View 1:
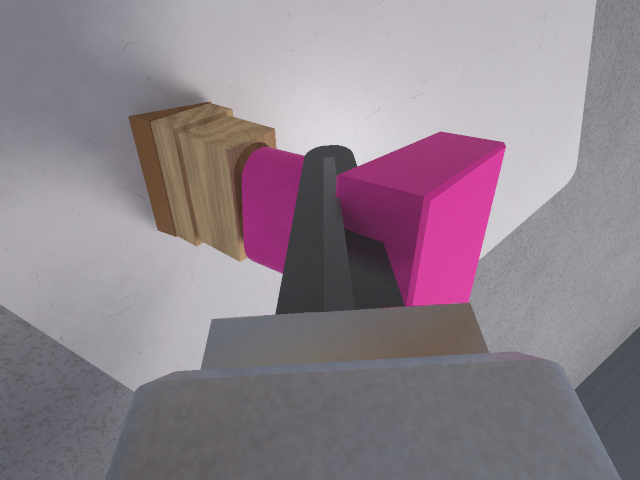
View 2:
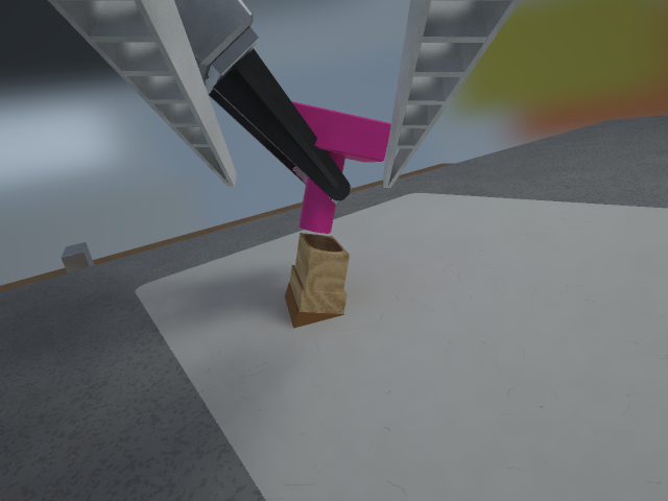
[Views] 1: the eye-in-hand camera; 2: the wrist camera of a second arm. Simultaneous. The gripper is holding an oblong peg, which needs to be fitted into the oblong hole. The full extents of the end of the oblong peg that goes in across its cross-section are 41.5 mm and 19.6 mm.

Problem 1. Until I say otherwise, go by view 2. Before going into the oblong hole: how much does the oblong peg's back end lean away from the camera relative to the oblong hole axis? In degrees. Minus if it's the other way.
3
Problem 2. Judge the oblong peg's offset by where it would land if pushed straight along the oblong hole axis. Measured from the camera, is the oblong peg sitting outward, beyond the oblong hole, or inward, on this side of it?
Outward
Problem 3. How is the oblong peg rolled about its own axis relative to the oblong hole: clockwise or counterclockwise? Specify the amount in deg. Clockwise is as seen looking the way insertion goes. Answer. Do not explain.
Clockwise, 8°
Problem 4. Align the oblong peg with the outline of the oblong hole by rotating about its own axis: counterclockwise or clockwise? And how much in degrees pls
Counterclockwise, 8°
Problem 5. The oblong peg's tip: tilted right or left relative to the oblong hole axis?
Left
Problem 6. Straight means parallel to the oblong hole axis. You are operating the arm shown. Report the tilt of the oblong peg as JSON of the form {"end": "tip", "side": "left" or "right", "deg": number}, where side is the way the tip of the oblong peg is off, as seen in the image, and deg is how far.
{"end": "tip", "side": "left", "deg": 2}
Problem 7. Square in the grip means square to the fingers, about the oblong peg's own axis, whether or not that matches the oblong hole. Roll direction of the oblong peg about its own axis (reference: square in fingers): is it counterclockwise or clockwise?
Clockwise
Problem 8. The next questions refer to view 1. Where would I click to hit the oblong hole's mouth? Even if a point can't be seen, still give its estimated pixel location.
(257, 197)
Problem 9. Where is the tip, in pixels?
(262, 206)
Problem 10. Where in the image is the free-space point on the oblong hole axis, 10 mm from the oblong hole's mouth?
(277, 206)
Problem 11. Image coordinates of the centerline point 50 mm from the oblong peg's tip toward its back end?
(393, 250)
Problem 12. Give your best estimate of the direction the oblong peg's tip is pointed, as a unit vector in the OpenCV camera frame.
[-0.81, -0.29, 0.51]
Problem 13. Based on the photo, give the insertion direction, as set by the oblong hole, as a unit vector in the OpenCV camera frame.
[-0.78, -0.34, 0.52]
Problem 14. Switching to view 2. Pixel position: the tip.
(314, 226)
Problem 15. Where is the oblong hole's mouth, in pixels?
(323, 242)
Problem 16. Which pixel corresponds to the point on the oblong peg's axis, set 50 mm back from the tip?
(329, 147)
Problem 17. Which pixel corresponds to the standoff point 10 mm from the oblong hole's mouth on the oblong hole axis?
(325, 227)
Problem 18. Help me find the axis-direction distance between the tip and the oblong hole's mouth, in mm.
9.1 mm
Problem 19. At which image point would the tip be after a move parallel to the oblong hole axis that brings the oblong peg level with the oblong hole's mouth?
(312, 240)
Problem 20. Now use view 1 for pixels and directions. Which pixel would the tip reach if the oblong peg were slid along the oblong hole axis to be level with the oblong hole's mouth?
(244, 199)
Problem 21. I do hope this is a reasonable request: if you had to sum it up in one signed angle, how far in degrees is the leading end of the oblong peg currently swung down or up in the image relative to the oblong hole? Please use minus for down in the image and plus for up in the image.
-3°
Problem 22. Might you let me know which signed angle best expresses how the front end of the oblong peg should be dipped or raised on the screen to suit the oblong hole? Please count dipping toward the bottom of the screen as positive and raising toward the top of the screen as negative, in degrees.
-3°
